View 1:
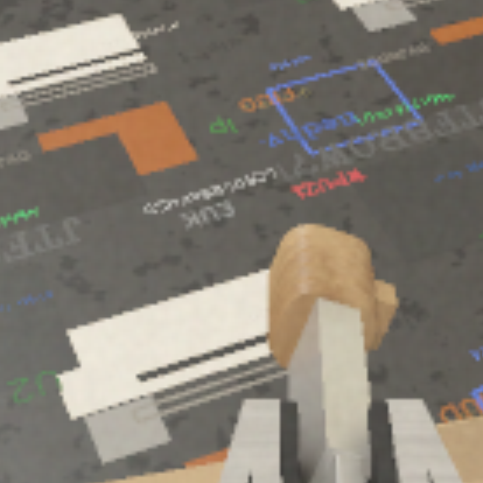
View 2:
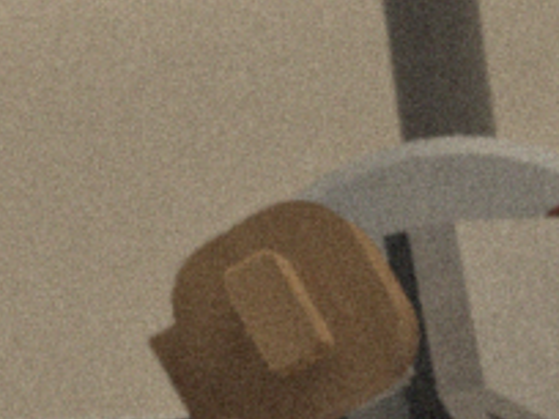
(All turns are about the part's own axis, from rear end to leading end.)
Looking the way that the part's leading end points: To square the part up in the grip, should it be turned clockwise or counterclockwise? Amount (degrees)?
counterclockwise, 19.5 degrees
